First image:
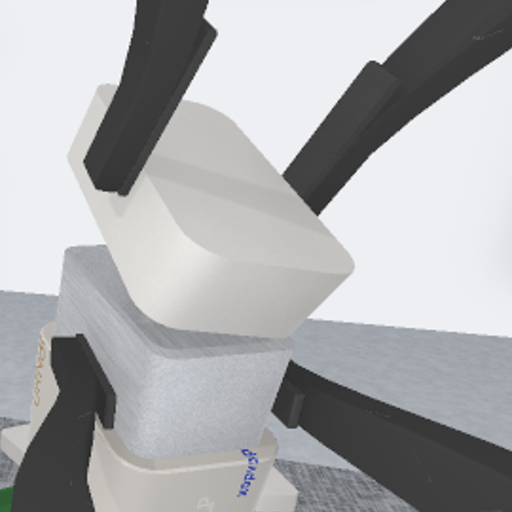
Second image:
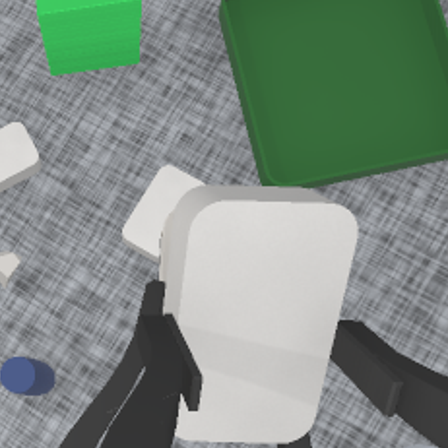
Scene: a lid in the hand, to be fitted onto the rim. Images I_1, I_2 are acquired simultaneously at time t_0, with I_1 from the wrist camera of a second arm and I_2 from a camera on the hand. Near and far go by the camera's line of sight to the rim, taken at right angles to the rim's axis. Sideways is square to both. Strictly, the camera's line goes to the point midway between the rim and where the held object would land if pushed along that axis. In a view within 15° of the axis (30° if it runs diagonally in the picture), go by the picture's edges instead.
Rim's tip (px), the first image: [163, 289]
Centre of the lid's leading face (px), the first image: [168, 232]
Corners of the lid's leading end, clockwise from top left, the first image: [59, 145], [185, 168], [305, 342], [143, 327]
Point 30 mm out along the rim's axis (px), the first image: [193, 158]
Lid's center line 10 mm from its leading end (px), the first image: [192, 195]
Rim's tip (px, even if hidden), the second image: [229, 310]
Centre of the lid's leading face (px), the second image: [234, 303]
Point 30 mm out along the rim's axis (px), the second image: [244, 320]
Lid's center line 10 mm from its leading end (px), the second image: [246, 319]
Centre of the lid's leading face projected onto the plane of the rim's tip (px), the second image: [228, 300]
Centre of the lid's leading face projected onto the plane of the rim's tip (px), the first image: [156, 284]

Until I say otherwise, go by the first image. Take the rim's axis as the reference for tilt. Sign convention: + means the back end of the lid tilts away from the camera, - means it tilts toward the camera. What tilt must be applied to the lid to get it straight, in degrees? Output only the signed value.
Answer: +10

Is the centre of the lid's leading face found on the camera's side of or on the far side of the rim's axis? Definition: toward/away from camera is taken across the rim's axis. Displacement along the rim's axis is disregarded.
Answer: Far side

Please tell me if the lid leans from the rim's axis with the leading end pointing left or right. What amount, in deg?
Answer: 19° left
